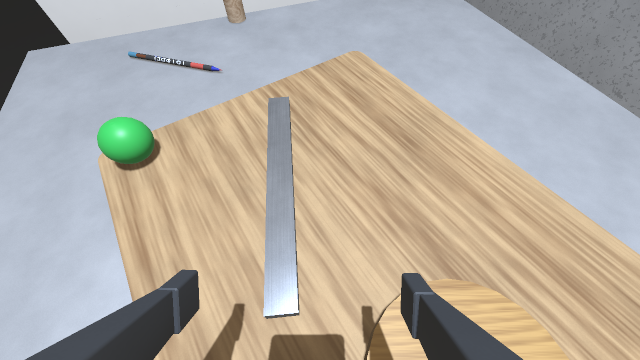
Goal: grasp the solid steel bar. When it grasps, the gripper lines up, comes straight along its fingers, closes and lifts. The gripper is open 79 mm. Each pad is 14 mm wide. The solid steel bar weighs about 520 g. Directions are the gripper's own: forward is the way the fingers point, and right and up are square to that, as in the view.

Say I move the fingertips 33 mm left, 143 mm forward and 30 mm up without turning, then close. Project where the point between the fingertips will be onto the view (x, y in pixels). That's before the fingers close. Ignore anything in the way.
(278, 178)

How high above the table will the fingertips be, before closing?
12 mm

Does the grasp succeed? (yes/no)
yes

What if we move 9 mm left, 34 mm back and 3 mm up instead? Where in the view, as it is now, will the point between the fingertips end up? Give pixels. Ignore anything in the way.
(251, 344)

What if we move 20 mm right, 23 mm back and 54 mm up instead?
(359, 154)
